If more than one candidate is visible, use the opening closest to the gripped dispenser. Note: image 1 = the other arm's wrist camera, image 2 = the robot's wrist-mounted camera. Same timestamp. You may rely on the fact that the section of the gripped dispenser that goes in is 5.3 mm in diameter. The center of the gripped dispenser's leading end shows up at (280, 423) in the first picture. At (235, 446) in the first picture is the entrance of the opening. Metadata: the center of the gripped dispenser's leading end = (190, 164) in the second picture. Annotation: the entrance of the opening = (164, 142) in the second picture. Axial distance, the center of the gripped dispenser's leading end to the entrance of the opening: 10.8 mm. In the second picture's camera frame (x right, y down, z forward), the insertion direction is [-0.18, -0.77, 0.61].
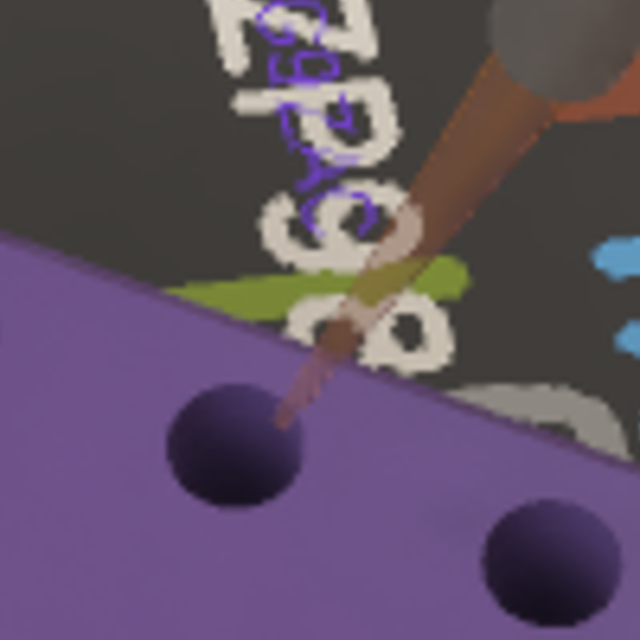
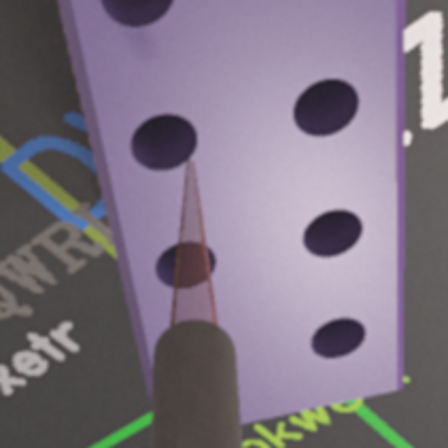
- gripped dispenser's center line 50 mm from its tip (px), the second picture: (194, 361)
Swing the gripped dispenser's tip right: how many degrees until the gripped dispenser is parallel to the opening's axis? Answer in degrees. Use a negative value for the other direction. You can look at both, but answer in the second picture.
-6
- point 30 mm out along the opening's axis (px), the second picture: (204, 293)
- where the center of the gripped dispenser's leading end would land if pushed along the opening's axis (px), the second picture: (176, 113)
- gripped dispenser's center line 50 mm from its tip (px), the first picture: (564, 28)
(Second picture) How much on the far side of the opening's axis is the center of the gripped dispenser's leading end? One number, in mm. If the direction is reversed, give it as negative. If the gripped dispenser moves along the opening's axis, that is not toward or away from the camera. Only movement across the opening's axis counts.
-3.9
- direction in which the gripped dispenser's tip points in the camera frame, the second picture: [-0.02, -0.59, 0.81]
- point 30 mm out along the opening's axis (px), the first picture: (229, 225)
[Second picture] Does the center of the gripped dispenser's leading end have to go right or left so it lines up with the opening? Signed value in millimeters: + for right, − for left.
-2.6
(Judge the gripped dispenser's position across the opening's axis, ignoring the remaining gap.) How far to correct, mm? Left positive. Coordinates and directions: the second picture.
2.6 mm
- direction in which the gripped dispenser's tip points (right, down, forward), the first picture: [-0.30, 0.45, 0.84]
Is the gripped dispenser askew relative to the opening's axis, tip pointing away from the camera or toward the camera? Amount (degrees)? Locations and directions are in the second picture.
away, 17°
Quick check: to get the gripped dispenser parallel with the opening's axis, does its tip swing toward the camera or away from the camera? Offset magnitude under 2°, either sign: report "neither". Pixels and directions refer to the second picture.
toward
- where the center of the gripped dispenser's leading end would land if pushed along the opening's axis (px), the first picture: (280, 496)
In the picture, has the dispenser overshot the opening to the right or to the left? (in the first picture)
It has overshot to the right.
